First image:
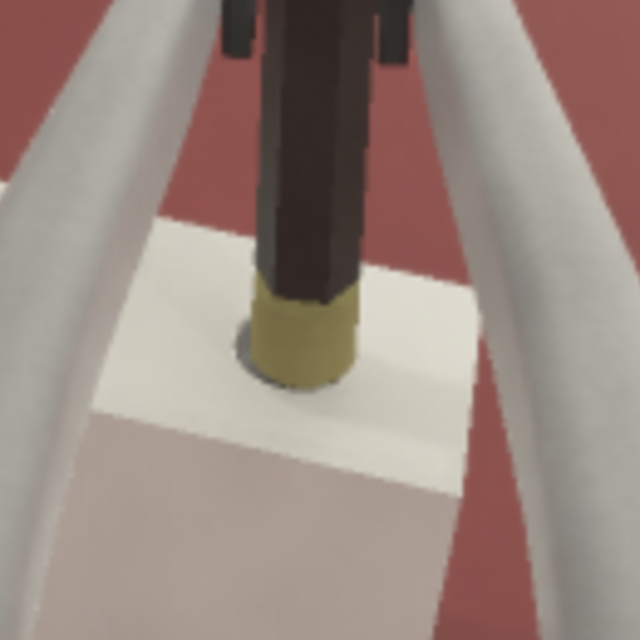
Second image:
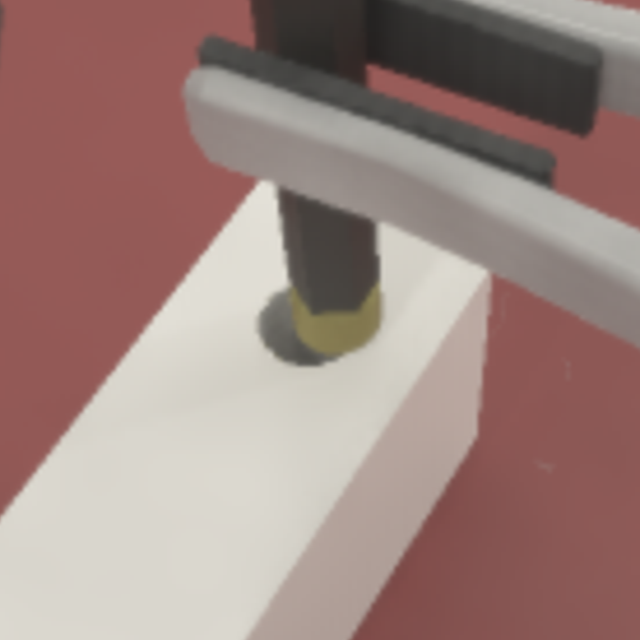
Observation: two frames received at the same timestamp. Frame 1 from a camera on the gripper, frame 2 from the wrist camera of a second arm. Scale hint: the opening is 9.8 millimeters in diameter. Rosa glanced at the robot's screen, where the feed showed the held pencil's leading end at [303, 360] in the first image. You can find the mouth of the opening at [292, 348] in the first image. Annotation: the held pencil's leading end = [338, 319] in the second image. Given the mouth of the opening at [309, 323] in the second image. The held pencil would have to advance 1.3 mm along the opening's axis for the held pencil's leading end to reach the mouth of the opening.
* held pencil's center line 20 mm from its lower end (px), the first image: [312, 153]
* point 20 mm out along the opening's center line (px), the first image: [328, 148]
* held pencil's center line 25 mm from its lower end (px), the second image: [325, 194]
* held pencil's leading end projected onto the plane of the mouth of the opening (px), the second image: [338, 326]
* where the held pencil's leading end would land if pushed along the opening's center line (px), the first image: [300, 372]
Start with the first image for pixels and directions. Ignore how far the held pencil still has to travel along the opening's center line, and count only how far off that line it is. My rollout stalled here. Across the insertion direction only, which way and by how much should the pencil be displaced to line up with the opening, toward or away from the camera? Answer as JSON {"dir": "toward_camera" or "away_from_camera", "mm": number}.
{"dir": "away_from_camera", "mm": 2.8}
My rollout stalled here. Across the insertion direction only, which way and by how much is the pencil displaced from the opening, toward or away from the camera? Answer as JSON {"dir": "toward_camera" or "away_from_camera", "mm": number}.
{"dir": "toward_camera", "mm": 2.8}
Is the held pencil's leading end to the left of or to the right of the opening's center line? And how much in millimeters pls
right, 1.1 mm
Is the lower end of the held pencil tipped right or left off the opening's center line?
right
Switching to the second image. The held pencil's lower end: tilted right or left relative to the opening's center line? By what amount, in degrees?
right, 2.6°
